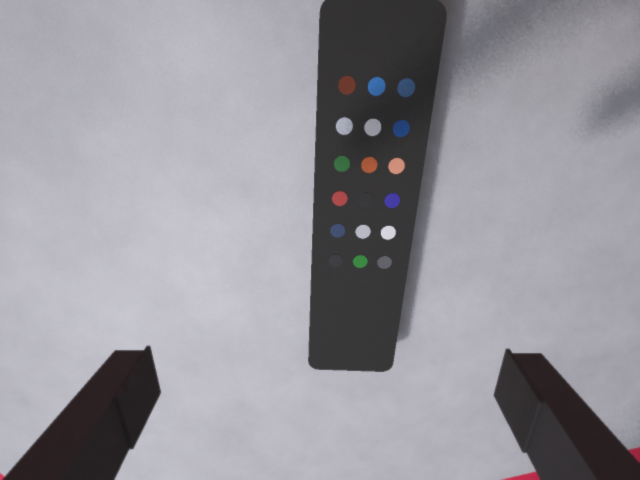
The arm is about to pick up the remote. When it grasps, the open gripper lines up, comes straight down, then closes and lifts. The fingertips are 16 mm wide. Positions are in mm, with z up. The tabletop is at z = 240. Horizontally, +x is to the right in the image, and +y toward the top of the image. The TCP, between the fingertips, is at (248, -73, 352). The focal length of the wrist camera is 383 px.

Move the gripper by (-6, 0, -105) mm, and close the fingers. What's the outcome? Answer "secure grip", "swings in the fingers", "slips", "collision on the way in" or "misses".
collision on the way in

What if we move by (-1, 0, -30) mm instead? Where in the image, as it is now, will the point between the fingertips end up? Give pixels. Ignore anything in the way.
(321, 303)

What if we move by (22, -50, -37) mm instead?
(382, 399)

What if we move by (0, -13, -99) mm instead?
(325, 245)

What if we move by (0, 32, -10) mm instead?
(327, 237)

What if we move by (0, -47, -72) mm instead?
(325, 335)

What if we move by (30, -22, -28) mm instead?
(414, 359)

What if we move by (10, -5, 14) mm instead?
(371, 434)

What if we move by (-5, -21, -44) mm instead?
(312, 327)
